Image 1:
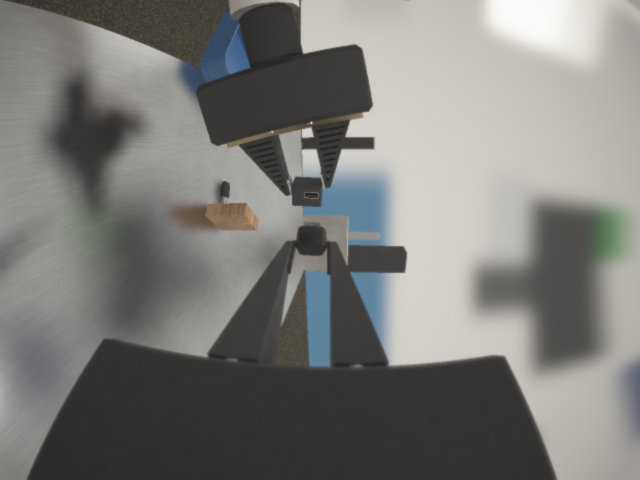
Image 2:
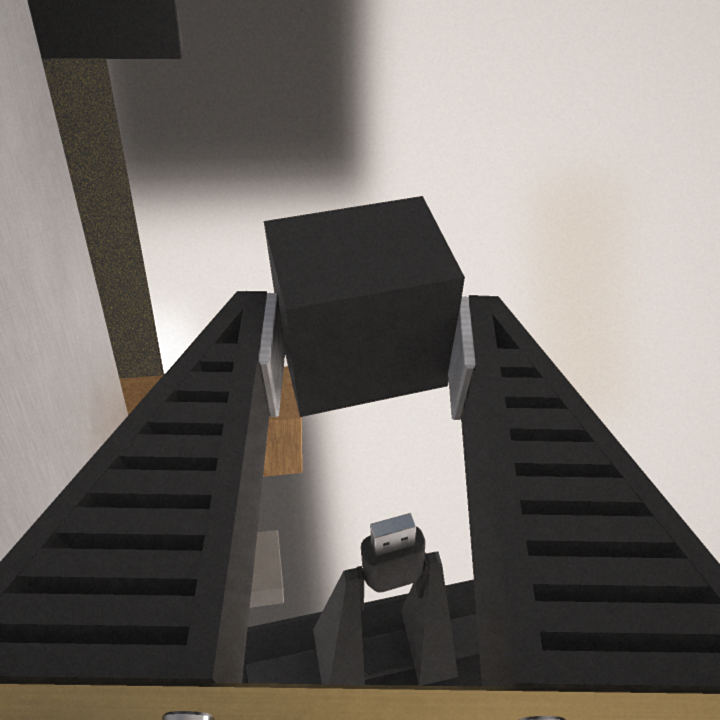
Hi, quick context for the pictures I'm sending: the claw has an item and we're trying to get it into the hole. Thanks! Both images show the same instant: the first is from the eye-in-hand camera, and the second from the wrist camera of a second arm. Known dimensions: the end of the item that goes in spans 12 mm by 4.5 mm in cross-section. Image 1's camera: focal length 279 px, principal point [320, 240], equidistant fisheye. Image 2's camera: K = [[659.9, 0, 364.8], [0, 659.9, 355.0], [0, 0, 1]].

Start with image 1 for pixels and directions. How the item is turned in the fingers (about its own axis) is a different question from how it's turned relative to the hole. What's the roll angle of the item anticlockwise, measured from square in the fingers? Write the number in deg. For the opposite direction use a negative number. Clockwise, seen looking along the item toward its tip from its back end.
-4
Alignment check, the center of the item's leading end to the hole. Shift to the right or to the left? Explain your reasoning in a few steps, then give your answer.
Tip at [312, 224], hole at [311, 195]
Gap along the axis ≈ 68.5 mm
Pushed straight in, it lands at [315, 194]
Its miss has a component of 4.3 px to the right
Scale that way ≈ 1.09 px/mm
Offset = 4.3 / 1.09 = 3.9 mm
So: Left
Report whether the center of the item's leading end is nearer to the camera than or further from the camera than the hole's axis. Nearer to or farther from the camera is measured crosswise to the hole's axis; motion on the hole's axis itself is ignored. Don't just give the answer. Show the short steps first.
Image 1: tip at [312, 224], hole at [311, 195]
Image 2: tip at [393, 524], hole at [382, 365]
Let g be the gap along the axis, d the offset away from image 1's camera, and s the offset to the right in image 1
s ≈ 4.0 mm
In image 1 it looks 20.1 mm out along the axis: 0.32 g + 0.95 d - 0.02 s = 20.1
In image 2 it looks 43.5 mm out along the axis: 0.64 g - 0.72 d - 0.28 s = 43.5
Solving: g = 67.9 mm, d = -1.6 mm
So: Nearer
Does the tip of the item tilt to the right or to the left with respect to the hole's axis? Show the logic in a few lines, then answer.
Tip at [312, 224]
30 mm back along its center line: [311, 245]
If it were straight, that would be at [309, 245]
The difference has a component of 1.5 px to the right
At about 1.68 px/mm, that's 1.5 / 1.68 = 0.9 mm
Its back end leans asin(0.9 / 30) = 2° that way, so its tip points to the left
So: Left
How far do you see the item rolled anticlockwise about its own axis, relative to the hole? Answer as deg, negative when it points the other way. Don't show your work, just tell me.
-1
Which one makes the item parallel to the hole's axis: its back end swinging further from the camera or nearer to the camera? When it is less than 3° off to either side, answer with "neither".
neither
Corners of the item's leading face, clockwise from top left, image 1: [303, 221], [320, 222], [320, 228], [303, 227]
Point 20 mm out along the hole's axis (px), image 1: [309, 202]
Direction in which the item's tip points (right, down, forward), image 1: [-0.01, -0.45, 0.89]
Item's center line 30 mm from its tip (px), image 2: [393, 569]
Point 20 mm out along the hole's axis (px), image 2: [380, 424]
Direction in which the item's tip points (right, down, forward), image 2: [-0.03, -0.65, -0.76]
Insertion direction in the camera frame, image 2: [0.00, -0.65, -0.76]
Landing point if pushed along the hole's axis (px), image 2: [404, 366]
